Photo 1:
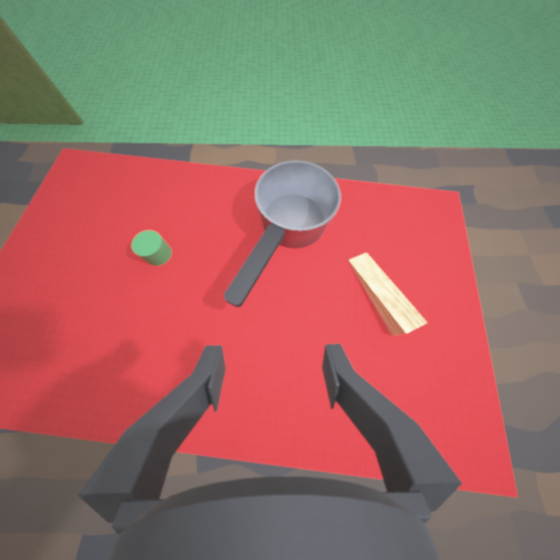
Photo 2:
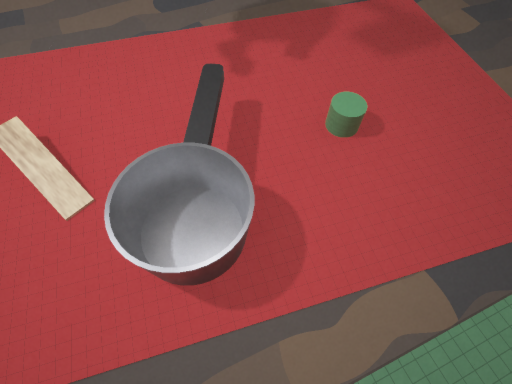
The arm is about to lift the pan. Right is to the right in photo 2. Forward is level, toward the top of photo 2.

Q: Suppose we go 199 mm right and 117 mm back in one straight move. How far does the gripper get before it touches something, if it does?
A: All the way
